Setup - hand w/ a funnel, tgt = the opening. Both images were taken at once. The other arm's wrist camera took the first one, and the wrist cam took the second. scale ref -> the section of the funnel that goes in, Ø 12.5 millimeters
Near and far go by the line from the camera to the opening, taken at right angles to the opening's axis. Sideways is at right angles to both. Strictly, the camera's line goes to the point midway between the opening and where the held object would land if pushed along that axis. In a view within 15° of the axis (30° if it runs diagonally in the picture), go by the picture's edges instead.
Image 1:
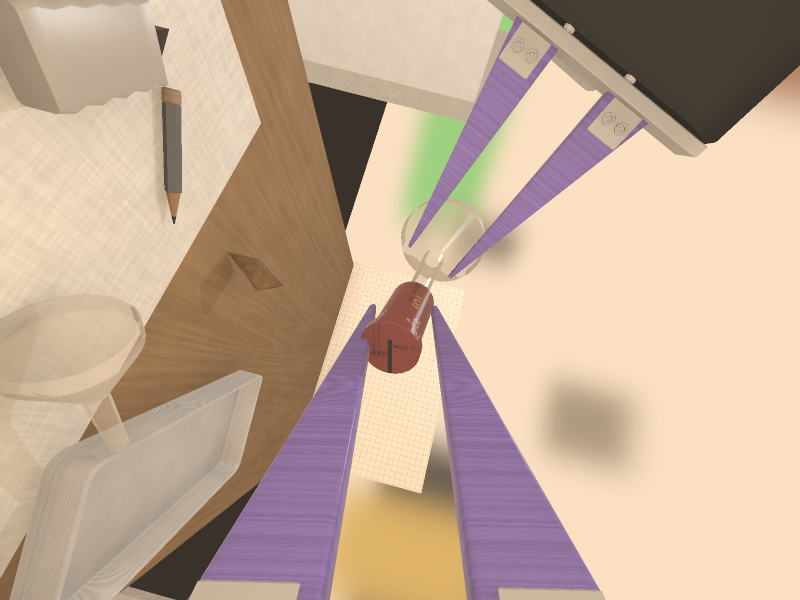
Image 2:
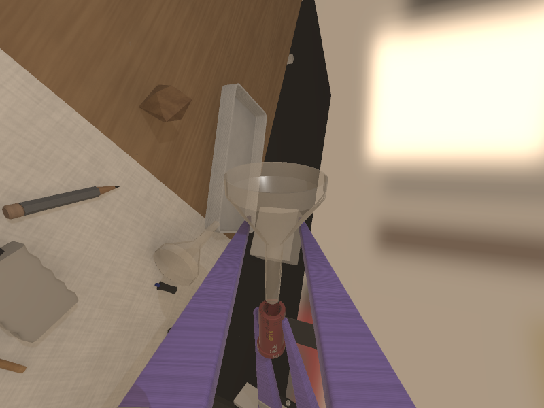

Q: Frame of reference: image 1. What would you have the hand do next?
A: It's lined up and straight, so guide it straight in.
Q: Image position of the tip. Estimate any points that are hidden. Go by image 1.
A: (417, 292)
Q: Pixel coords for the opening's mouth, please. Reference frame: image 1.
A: (413, 300)
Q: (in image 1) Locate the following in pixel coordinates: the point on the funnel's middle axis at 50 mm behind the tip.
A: (433, 258)
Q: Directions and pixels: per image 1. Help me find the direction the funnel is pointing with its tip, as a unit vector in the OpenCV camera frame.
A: [-0.24, 0.42, -0.88]
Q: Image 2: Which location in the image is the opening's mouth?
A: (272, 308)
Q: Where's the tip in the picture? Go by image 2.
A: (272, 298)
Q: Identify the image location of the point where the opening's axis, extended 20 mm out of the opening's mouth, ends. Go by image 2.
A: (272, 287)
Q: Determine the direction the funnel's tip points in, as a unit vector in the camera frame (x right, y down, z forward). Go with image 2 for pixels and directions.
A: [-0.02, 0.92, 0.40]
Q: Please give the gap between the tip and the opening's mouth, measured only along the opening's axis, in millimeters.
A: 9.3 mm
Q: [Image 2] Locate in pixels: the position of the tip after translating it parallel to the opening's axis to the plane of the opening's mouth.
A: (272, 308)
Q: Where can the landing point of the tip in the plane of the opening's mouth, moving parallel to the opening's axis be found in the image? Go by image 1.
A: (413, 300)
